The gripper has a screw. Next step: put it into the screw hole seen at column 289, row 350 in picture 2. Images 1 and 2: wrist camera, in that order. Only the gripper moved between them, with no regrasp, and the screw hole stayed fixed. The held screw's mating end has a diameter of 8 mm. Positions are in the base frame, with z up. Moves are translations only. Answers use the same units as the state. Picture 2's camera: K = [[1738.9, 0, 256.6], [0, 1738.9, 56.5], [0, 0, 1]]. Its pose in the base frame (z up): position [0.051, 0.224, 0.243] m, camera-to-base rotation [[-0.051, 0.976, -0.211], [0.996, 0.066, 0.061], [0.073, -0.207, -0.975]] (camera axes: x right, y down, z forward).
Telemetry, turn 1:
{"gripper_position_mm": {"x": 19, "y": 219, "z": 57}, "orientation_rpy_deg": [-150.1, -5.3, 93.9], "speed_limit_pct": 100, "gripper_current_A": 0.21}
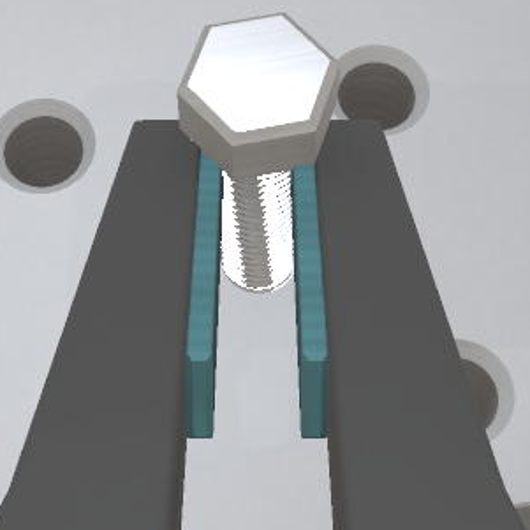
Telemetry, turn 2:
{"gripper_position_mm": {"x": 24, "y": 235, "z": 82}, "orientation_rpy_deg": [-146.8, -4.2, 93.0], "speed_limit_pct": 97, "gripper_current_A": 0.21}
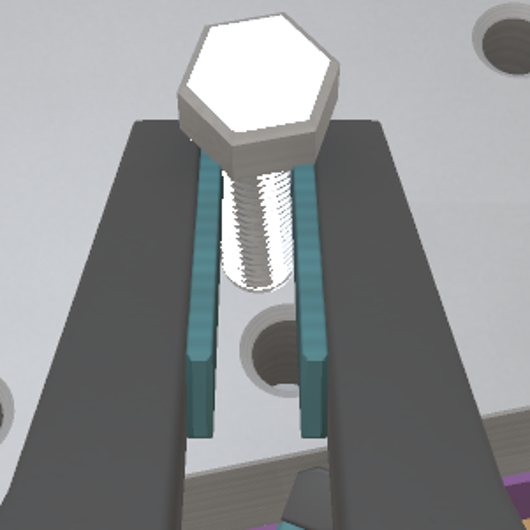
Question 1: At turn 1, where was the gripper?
{"x": 19, "y": 219, "z": 57}
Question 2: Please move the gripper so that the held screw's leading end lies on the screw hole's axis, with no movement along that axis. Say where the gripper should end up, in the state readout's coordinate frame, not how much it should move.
{"x": 24, "y": 239, "z": 82}
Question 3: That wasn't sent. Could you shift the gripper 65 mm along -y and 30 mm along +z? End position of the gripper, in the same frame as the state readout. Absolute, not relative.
{"x": 24, "y": 170, "z": 112}
